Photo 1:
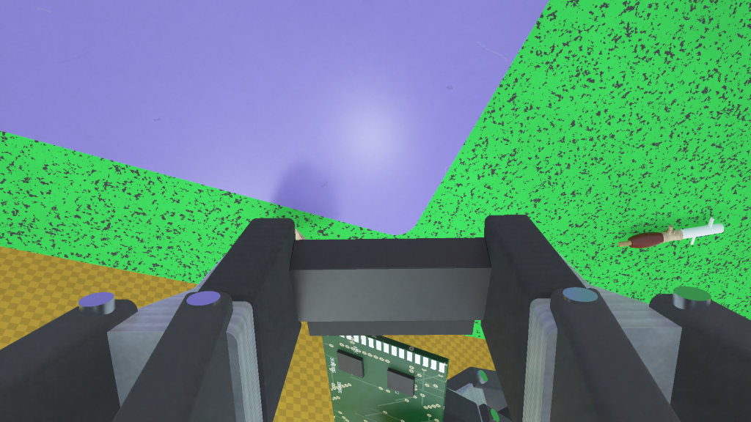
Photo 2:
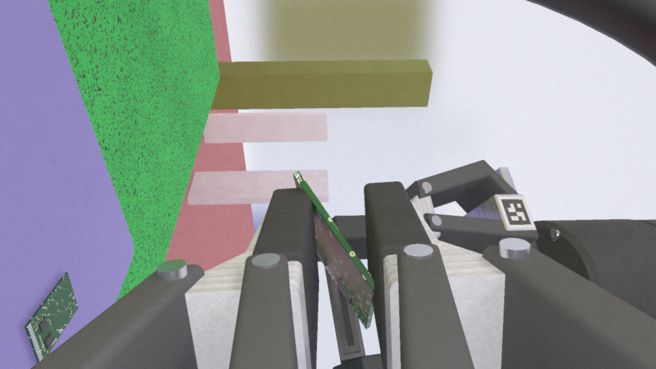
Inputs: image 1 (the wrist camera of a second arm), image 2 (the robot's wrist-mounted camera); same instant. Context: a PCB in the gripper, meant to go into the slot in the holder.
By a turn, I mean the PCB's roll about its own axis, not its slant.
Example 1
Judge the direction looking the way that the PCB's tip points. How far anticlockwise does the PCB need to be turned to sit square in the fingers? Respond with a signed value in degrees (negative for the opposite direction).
-30
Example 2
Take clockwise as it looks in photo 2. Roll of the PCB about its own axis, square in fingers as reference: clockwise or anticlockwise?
Anticlockwise
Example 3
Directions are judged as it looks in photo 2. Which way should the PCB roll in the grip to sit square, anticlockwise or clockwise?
Clockwise
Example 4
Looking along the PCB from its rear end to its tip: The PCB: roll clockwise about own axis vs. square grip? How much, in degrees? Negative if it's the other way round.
-30
